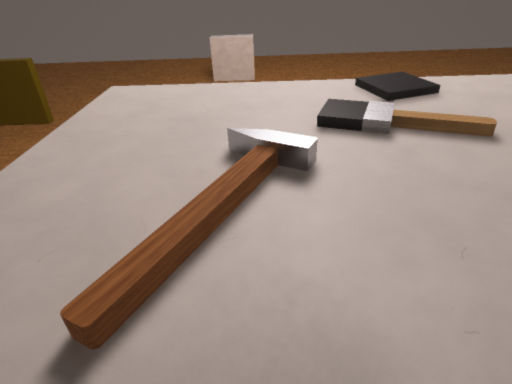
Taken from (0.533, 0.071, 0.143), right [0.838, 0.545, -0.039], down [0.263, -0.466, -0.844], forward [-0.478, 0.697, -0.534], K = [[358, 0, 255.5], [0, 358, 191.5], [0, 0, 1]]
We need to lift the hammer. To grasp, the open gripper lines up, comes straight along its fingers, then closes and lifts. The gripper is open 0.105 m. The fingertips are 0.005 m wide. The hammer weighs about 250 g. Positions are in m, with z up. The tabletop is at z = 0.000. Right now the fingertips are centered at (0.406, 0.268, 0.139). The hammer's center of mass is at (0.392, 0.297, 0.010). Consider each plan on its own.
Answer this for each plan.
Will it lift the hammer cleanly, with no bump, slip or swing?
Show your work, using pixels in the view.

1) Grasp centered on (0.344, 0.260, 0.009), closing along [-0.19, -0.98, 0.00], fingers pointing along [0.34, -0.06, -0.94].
Open fingertips: (138, 187) and (241, 140)
Their height above the table: 0.009 m
Way in: a finger hits the hammer at (240, 132).
Answer: No.

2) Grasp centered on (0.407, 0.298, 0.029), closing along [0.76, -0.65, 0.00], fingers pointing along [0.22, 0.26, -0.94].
Open fingertips: (265, 114) and (313, 166)
Their height above the table: 0.029 m
Way in: clear.
Between the pads: nothing. They close 0.008 m short of it.
Answer: No.

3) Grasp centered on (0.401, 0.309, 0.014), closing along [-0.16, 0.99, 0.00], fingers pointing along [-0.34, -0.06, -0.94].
Open fingertips: (260, 176) and (303, 124)
Their height above the table: 0.014 m
Way in: clear.
The fingers overlap it by 0.008 m from their tips.
Width at the pads: 0.021 m
Once gripped, the pads press on it about 5° from head-on.
Weight: about 250 g
Center of mass: (268, 154)
The pads can hold that.
Answer: Yes.

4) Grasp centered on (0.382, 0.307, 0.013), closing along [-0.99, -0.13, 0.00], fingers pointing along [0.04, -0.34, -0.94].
Open fingertips: (212, 136) and (324, 155)
Their height above the table: 0.013 m
Way in: clear.
The fingers overlap it by 0.009 m from their tips.
Width at the pads: 0.080 m
Once gripped, the pads press on it about 10° from head-on.
Weight: about 250 g
Center of mass: (268, 154)
The pads can hold that.
Answer: Yes.

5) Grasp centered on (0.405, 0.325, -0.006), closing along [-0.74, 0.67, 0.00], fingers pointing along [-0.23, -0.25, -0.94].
Open fingertips: (279, 139) and (321, 192)
Their height above the table: -0.006 m
Way in: a finger hits the table at (328, 184).
Answer: No.
